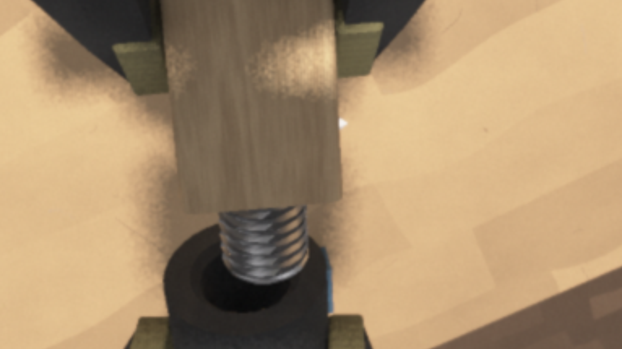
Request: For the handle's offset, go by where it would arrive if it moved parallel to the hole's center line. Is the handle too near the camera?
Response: Yes
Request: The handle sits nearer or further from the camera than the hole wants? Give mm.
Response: Nearer, 2.5 mm.
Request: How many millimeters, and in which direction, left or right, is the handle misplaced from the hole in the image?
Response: 4.1 mm, right
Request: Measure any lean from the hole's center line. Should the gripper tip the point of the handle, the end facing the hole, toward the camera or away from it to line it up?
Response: Away from it
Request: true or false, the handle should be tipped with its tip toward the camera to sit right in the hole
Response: false
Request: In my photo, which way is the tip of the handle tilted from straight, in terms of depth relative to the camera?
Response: Toward the camera
